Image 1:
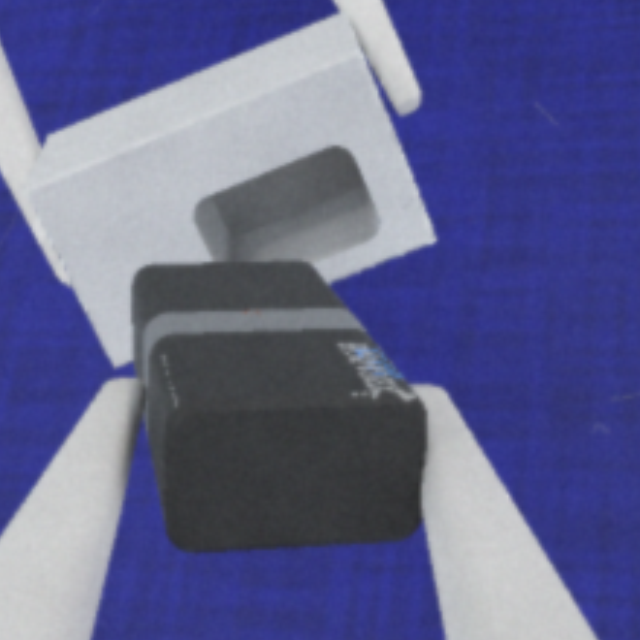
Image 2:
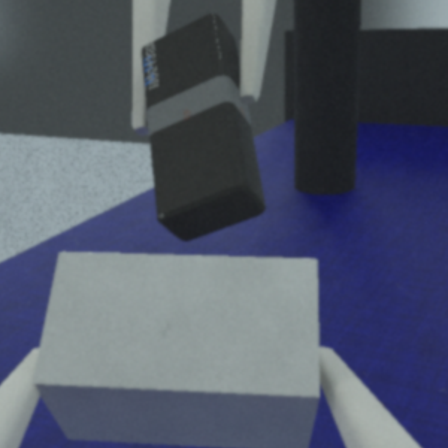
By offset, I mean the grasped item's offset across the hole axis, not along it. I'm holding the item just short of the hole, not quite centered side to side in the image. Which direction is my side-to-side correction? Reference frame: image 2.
Leftward.
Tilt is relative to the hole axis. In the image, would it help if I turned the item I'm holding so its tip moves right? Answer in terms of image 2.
No
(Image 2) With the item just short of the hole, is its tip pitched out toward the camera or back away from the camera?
Back away from the camera
